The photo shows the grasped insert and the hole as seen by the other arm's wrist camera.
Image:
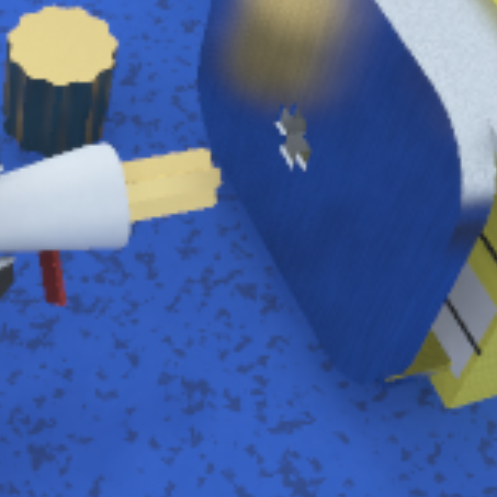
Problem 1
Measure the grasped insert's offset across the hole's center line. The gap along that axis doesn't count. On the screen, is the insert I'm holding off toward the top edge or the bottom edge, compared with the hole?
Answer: bottom

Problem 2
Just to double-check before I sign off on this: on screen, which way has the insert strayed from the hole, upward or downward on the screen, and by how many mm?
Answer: Downward, 3.6 mm

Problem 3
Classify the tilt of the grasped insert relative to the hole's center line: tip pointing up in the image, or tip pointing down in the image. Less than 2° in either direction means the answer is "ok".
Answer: Down

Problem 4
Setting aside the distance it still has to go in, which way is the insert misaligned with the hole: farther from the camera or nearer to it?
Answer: Nearer
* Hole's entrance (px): [292, 136]
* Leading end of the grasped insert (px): [209, 176]
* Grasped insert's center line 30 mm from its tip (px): [52, 205]
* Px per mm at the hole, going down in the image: 5.1
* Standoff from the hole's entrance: 26.0 mm
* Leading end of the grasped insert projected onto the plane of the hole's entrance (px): [341, 143]
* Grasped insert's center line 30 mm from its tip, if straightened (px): [53, 216]
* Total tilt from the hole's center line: 4°
